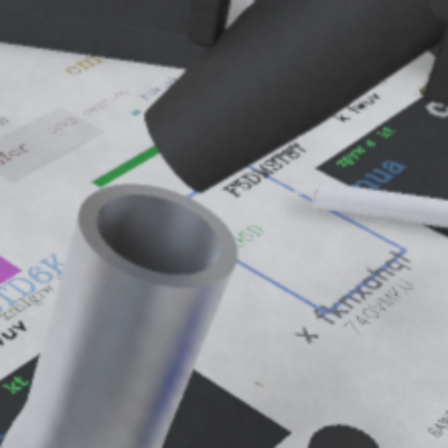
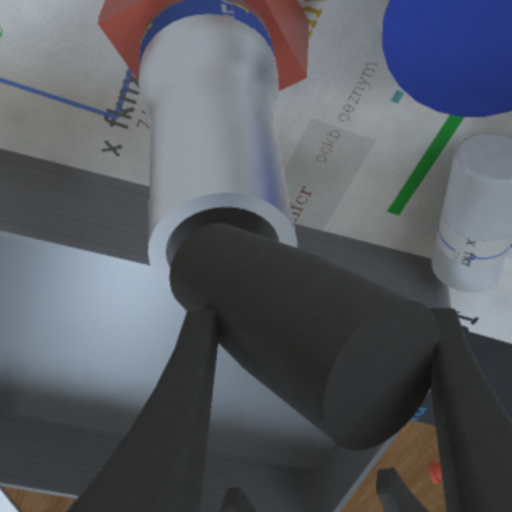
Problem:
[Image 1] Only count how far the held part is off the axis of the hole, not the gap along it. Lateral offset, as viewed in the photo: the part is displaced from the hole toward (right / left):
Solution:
Left
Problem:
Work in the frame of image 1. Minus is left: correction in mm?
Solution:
1.7 mm
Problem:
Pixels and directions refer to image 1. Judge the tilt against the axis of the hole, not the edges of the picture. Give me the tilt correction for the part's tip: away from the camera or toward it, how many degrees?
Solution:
Away from the camera, 10°
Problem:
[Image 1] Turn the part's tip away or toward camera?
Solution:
away
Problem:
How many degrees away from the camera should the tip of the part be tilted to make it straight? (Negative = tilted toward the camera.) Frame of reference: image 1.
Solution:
10°
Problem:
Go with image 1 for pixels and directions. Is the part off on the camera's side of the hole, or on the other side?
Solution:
the other side
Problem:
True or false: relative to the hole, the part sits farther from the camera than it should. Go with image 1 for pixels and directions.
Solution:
True
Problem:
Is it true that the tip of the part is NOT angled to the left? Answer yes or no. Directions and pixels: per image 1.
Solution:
no
